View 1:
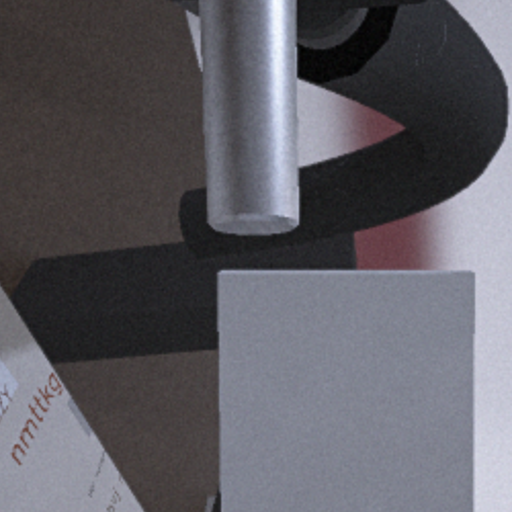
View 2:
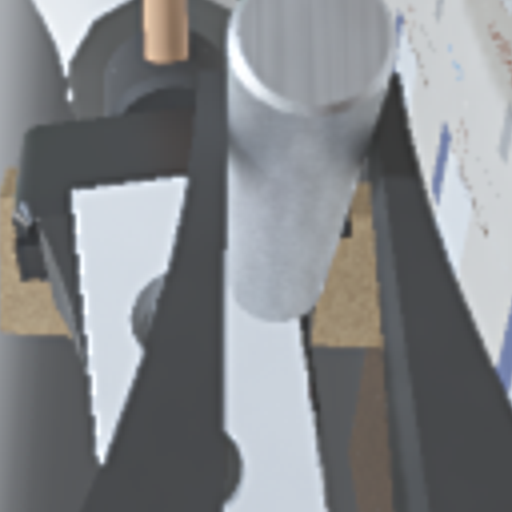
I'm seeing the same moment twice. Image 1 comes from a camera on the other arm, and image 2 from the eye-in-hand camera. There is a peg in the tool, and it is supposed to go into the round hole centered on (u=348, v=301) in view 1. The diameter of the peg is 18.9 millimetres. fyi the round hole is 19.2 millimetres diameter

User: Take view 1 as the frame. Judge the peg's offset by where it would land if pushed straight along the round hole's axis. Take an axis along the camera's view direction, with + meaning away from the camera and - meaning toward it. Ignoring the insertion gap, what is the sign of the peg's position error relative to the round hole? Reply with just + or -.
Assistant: -

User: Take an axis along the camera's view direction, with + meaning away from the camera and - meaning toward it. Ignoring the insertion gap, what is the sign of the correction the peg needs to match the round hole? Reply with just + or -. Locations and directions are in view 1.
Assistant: +

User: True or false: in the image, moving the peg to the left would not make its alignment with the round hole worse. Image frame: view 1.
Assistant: False

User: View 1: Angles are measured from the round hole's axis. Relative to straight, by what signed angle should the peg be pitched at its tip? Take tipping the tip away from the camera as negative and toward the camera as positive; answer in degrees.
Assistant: +7°
